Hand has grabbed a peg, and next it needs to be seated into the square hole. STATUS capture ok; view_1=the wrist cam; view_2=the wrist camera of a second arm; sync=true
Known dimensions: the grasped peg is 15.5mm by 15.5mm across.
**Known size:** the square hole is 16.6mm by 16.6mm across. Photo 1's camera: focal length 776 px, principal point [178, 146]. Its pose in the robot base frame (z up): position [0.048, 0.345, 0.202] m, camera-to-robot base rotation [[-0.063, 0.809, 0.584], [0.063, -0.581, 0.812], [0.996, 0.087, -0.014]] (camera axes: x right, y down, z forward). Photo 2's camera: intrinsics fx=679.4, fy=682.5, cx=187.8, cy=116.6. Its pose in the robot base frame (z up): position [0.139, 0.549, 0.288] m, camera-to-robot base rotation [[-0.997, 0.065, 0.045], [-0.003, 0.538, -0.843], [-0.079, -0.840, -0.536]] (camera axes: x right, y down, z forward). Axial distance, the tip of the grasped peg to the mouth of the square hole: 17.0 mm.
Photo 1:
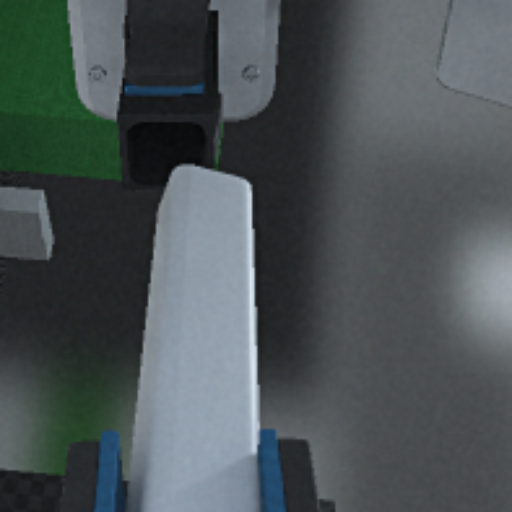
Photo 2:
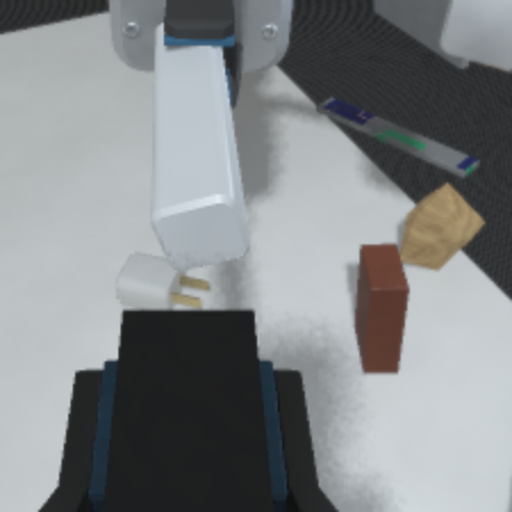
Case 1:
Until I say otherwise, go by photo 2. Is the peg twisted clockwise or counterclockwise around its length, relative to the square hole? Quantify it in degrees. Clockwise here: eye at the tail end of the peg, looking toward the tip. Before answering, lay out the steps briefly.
Across its tip, its midline runs from [165, 247] to [238, 228]
Matched to the square hole, that would run from [163, 238] to [239, 237]
So it's rolled about 17° clockwise
Answer: Clockwise, 17°
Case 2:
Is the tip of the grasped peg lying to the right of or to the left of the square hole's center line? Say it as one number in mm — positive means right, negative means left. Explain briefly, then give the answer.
Tip at [201, 238], square hole at [188, 349]
Gap along the axis ≈ 17.0 mm
Pushed straight in, it lands at [203, 317]
Its miss has a component of 15.4 px right
Scale that way ≈ 6.35 px/mm
Offset = 15.4 / 6.35 = 2.4 mm
Answer: 2.4
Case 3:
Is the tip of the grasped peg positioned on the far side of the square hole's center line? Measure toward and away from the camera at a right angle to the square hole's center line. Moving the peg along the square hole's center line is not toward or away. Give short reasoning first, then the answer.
Photo 2: tip at [201, 238], square hole at [188, 349]
Photo 1: tip at [204, 197], square hole at [166, 154]
Let g be the gap along the axis, d the offset away from photo 2's camera, and s the offset to the right in photo 2
s ≈ 2.4 mm
In photo 2 it looks 18.3 mm out along the axis: 0.81 g - 0.59 d + 0.01 s = 18.3
In photo 1 it looks 7.6 mm across the axis (right is positive): -1.0 d - 0.06 s = 7.6
Solving: g = 16.9 mm, d = -7.7 mm
Answer: No
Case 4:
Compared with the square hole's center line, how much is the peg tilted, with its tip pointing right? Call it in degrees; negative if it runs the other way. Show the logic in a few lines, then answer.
Tip at [201, 238]
50 mm back along its center line: [192, 90]
If it were straight, that would be at [198, 84]
The difference has a component of 5.8 px left
At about 4.24 px/mm, that's 5.8 / 4.24 = 1.4 mm
Its tail end leans asin(1.4 / 50) = 2° that way, so its tip points right
Answer: 2
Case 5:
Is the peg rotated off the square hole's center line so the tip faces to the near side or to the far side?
Near side
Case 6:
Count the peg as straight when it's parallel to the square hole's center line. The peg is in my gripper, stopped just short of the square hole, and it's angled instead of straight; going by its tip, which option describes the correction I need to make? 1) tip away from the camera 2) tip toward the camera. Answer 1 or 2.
1
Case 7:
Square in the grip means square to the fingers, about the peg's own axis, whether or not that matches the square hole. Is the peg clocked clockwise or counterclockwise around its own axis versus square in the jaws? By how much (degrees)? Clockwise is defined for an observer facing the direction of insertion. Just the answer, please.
Clockwise, 17°
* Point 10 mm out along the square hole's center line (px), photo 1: [165, 184]
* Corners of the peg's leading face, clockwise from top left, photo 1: [180, 162], [248, 180], [226, 230], [161, 213]
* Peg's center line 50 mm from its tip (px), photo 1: [194, 431]
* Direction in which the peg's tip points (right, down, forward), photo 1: [0.05, -0.61, 0.79]
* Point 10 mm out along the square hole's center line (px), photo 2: [188, 299]
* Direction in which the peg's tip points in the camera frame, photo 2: [0.03, 0.55, -0.84]
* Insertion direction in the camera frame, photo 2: [0.00, 0.57, -0.82]
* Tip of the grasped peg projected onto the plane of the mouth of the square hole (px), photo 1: [203, 145]
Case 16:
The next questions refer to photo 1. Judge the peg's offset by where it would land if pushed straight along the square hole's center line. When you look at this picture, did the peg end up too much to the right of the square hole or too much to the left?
right
